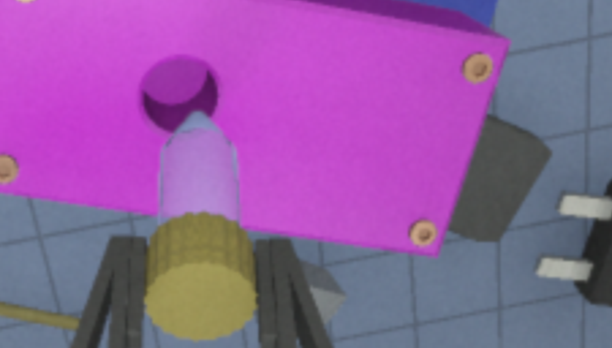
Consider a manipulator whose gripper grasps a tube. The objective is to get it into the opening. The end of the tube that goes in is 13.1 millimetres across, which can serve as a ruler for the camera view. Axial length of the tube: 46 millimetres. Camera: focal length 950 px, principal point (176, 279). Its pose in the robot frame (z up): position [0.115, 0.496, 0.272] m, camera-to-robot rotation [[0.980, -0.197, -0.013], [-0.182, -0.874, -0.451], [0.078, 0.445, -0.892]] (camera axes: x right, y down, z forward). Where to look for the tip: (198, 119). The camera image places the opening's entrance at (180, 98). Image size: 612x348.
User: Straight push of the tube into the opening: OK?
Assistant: Not yet. Swing the tube's back end 9.9° to the right and 16.1° toward the viewer, pivoting on its tip. Move the tube 1.8 mm to the left and 4.4 mm toward the viewer. Then guide it straight in.

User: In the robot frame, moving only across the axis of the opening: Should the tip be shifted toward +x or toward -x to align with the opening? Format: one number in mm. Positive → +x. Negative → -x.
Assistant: -2.3

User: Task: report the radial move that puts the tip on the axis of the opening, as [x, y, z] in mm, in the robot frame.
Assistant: [-2.3, 4.1, 0.0]

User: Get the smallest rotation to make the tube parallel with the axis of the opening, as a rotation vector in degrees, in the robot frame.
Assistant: [-17, 8, 0]

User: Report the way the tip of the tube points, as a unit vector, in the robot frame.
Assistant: [0.14, 0.29, -0.95]
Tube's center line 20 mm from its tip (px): (199, 190)
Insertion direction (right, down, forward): [-0.08, -0.44, 0.89]
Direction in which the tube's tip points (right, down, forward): [0.01, -0.70, 0.71]
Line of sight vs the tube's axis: 35.2°
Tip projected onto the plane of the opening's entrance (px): (197, 118)
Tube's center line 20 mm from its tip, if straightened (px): (210, 155)
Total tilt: 18.9°
